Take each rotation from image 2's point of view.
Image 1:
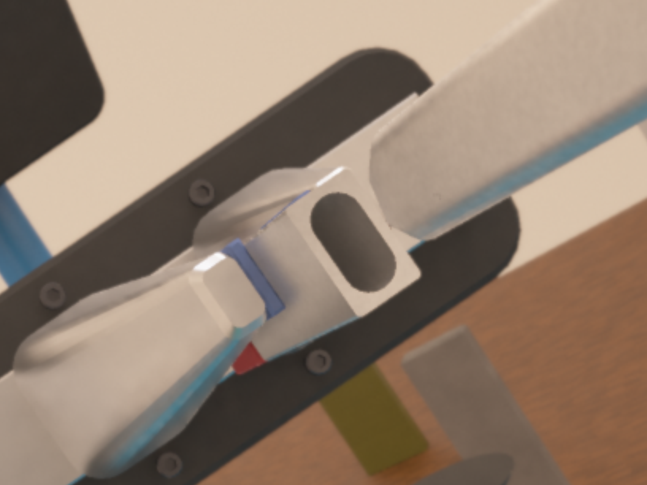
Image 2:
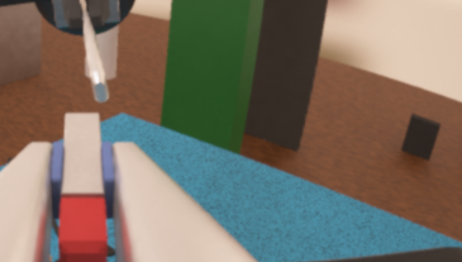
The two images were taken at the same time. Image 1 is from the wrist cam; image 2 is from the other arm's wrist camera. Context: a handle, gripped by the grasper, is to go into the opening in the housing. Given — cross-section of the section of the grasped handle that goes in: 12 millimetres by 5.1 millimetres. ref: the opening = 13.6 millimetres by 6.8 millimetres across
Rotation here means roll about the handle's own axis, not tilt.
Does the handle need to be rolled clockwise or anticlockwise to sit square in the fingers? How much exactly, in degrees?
5 degrees clockwise
